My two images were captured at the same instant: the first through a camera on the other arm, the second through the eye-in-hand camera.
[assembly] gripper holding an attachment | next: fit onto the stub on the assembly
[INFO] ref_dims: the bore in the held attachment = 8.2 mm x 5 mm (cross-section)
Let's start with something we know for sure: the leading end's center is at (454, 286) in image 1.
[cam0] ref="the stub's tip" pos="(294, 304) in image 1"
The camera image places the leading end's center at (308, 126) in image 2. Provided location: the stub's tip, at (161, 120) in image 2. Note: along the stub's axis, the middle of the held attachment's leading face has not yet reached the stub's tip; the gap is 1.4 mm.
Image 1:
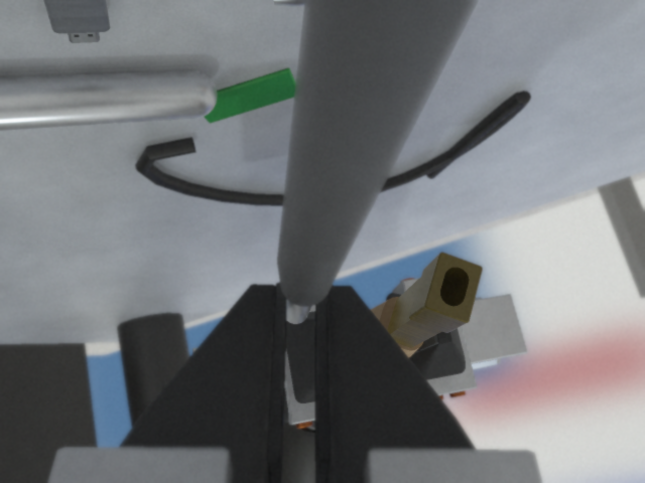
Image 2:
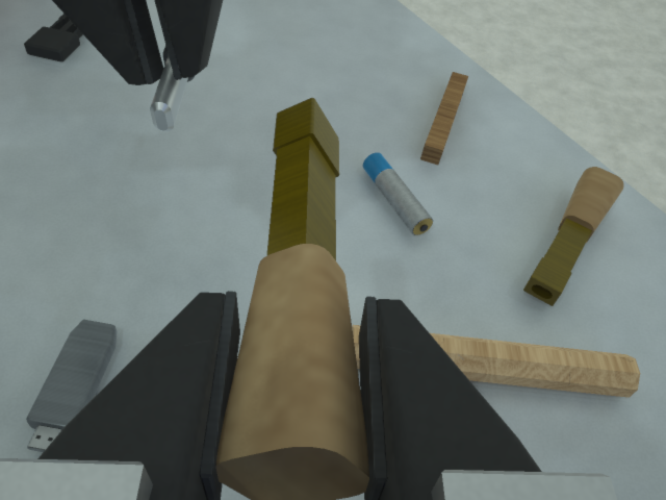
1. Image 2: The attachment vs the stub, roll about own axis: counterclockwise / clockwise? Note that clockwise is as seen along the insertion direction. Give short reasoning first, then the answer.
Across its leading end, its midline runs from (289, 134) to (327, 118)
Matched to the stub, that would run from (286, 125) to (329, 126)
So it's rolled about 29° counterclockwise
Answer: Counterclockwise
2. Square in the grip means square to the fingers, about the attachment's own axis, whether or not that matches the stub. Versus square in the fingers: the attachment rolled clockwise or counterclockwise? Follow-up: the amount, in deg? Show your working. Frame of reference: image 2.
Across its leading end, its midline runs from (289, 134) to (327, 118)
Square in the fingers, that would run from (286, 125) to (329, 127)
So it's rolled about 30° counterclockwise
Answer: Counterclockwise, 30 deg
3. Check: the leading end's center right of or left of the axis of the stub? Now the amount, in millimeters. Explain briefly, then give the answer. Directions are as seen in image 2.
Leading end at (308, 126), stub at (161, 120)
Gap along the axis ≈ 1.4 mm
Pushed straight on, it lands at (308, 122)
Its miss has a component of 145.4 px right
Scale that way ≈ 4.65 px/mm
Offset = 145.4 / 4.65 = 31.3 mm
Answer: Right, 31.3 mm
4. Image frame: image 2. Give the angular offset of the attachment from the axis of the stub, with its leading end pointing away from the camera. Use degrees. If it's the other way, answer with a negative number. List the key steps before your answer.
Leading end at (308, 126)
50 mm back along its center line: (300, 314)
If it were straight, that would be at (300, 314)
The difference has a component of 0.0 px towards the camera
At about 3.78 px/mm, that's 0.0 / 3.78 = 0.0 mm
Its back end leans asin(0.0 / 50) = 0° that way
Answer: 0
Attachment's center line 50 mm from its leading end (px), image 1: (396, 328)
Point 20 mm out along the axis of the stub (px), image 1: (288, 323)
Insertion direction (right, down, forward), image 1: [0.10, -0.31, -0.94]
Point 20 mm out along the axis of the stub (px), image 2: (141, 181)
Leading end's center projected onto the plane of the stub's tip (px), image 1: (457, 284)
